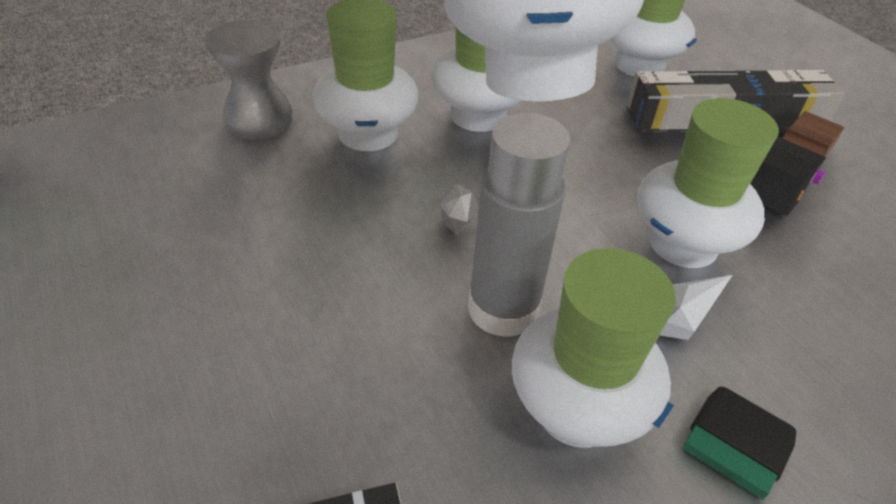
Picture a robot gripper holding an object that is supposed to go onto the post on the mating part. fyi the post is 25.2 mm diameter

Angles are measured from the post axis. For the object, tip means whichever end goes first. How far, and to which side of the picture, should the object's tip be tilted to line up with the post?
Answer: 7° to the left

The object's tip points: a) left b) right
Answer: b

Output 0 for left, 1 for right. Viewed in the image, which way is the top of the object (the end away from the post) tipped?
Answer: 0

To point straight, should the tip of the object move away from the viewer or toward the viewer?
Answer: away

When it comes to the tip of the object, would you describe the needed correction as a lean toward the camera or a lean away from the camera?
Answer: Away

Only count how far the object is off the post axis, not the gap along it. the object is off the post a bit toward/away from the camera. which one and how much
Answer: toward, 3.3 mm

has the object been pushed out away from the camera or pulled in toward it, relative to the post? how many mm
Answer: pulled in toward the camera, 3.3 mm

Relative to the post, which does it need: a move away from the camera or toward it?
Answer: away
